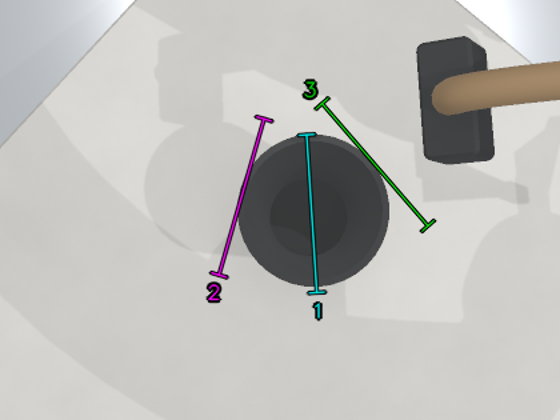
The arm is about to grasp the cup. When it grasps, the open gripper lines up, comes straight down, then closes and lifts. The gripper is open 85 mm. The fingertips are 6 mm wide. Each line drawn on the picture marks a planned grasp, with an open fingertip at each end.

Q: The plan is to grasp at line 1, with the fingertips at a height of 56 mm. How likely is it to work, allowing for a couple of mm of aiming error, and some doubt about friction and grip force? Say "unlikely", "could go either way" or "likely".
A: likely
